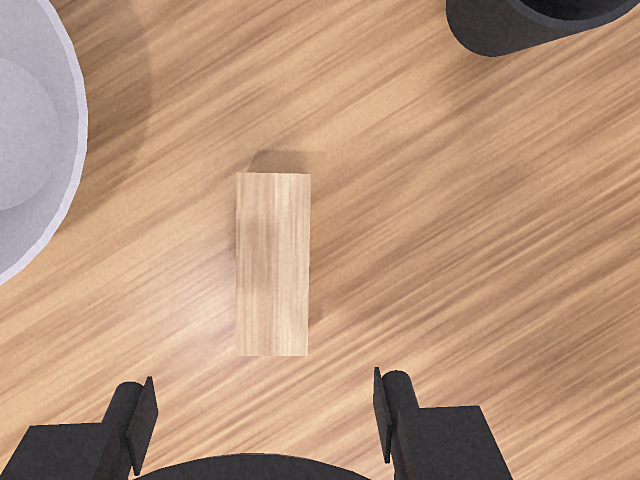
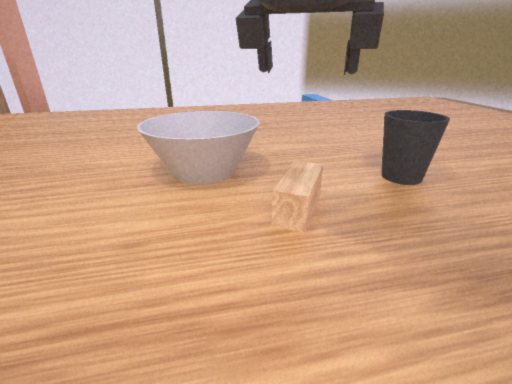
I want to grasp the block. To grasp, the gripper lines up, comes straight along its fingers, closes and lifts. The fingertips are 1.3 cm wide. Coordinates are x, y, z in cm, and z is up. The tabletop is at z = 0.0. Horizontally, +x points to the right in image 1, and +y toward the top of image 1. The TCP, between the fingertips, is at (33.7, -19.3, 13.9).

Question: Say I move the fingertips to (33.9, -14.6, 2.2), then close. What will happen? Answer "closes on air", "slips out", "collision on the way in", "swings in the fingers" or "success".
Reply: success

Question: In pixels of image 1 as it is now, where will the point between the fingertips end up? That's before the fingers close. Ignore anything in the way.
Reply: (281, 206)

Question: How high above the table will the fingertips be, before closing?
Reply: 2.2 cm

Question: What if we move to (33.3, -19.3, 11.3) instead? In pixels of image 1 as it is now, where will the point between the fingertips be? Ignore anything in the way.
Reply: (258, 359)

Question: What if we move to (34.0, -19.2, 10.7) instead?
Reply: (280, 350)

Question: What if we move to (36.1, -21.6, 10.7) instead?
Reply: (342, 421)

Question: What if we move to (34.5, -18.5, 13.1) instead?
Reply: (292, 351)

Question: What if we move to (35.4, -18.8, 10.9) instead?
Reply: (322, 340)

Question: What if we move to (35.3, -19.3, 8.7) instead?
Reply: (315, 336)

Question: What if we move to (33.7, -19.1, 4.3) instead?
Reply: (277, 307)

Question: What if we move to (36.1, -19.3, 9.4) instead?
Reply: (338, 341)
